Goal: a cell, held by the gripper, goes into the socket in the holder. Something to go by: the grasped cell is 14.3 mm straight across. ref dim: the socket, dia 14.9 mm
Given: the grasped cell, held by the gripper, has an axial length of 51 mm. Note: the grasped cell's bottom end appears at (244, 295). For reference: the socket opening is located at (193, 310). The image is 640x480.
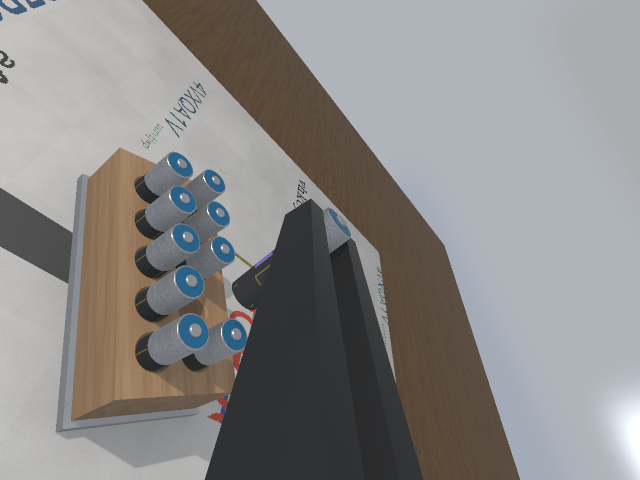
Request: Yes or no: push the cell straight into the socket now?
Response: No. Swing the cell's back end 8 degrees toward the bottom of the picture and 10 degrees to the near side, pivoting on its tip. Move the cell 5.3 mm toward the top of the picture and 6.7 mm to the far side. Then guide it straight in.
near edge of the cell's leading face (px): (236, 300)
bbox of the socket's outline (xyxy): [179, 295, 206, 325]
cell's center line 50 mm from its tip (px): (340, 221)
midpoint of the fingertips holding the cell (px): (321, 225)
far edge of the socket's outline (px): (203, 304)
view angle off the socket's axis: 43 degrees
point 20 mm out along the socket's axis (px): (222, 293)
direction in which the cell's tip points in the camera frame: [-0.77, 0.59, 0.26]
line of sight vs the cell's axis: 61 degrees
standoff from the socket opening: 35.5 mm
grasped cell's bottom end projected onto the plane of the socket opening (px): (188, 325)
